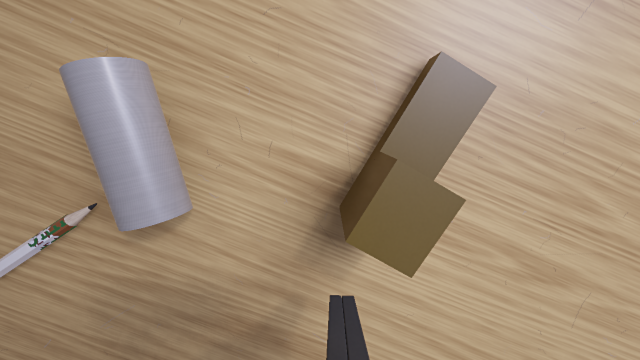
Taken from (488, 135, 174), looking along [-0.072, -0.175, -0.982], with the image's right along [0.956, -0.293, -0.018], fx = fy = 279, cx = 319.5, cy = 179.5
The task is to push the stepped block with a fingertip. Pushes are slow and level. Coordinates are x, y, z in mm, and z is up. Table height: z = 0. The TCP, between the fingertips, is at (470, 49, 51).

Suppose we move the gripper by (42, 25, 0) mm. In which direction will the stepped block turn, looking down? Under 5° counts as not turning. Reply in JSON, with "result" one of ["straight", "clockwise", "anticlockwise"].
{"result": "anticlockwise"}
